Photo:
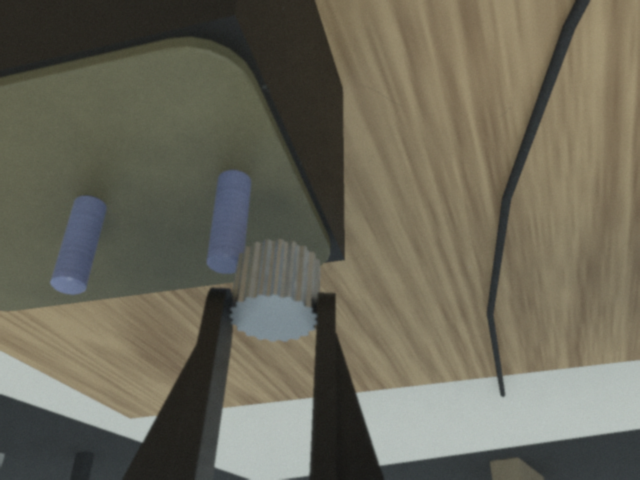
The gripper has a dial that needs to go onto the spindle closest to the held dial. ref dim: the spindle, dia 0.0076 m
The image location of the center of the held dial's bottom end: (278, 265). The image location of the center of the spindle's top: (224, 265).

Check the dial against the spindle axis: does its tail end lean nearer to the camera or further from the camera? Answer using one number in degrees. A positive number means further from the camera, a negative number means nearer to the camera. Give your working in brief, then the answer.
Leading end at (278, 265)
10 mm back along its center line: (274, 306)
If it were straight, that would be at (276, 308)
The difference has a component of 1.9 px nearer to the camera
At about 2.39 px/mm, that's 1.9 / 2.39 = 0.8 mm
Its tail end leans asin(0.8 / 10) = 5° that way, so its leading end points further from the camera
Final answer: -5

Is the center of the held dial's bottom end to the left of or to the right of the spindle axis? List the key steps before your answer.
Leading end at (278, 265), spindle at (224, 265)
Gap along the axis ≈ 0.9 mm
Pushed straight on, it lands at (279, 261)
Its miss has a component of 53.8 px to the right
Scale that way ≈ 4.82 px/mm
Offset = 53.8 / 4.82 = 11.2 mm
Final answer: right

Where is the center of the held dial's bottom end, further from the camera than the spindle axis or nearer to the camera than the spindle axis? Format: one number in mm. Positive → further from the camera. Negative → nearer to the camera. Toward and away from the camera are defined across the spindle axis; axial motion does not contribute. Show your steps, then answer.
Leading end at (278, 265), spindle at (224, 265)
Gap along the axis ≈ 0.9 mm
Pushed straight on, it lands at (279, 261)
Its miss has a component of 8.6 px nearer to the camera
Scale that way ≈ 2.51 px/mm
Offset = 8.6 / 2.51 = 3.4 mm
Final answer: -3.4

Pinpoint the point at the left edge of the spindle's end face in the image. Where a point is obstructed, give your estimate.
(208, 264)

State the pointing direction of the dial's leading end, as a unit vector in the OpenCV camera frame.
[0.03, -0.78, 0.63]
